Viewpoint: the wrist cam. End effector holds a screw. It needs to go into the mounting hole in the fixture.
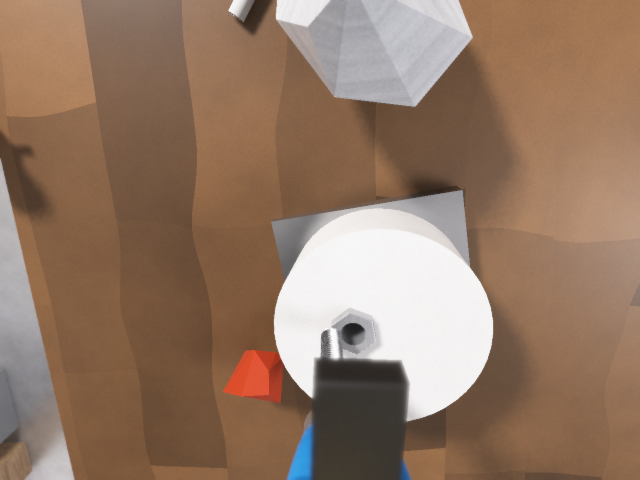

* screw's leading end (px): (331, 336)
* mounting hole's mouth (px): (353, 334)
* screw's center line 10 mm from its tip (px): (331, 349)
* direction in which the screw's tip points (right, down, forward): [0.01, -0.23, 0.97]
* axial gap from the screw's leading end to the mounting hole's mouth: 2.3 mm
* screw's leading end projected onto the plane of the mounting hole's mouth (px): (331, 333)
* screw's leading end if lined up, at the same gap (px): (353, 337)
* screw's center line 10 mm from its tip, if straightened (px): (328, 351)
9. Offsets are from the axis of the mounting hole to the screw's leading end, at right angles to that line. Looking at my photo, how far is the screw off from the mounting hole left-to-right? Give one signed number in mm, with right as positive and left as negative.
-8.2 mm
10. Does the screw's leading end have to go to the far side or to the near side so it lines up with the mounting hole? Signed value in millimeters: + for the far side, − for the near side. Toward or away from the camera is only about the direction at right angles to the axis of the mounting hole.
-1.0
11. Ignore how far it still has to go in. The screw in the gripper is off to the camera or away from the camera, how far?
Away from the camera, 1.0 mm.
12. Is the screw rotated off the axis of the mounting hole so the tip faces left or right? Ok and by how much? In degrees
left, 6 deg
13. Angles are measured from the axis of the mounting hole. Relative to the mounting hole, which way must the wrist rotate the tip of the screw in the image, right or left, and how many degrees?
Right, 6 degrees
